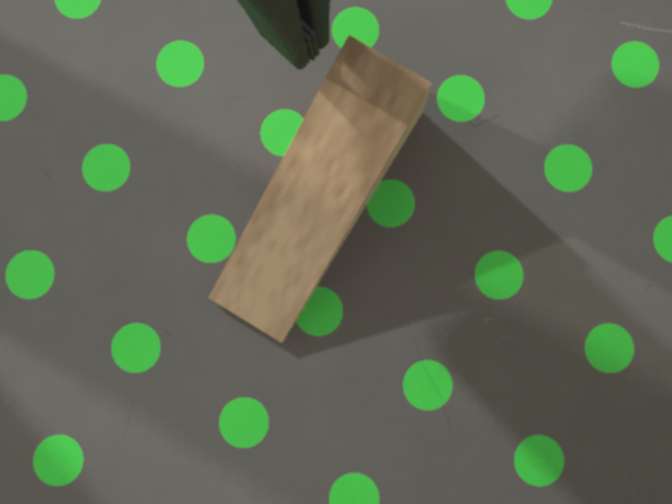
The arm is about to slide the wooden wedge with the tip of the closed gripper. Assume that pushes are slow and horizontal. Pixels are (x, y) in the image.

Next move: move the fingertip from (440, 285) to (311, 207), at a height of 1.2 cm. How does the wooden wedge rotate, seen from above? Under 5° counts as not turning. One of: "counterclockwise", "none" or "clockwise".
clockwise

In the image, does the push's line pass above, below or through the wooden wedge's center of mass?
Below it

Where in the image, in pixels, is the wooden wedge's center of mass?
(335, 166)

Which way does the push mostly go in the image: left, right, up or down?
left
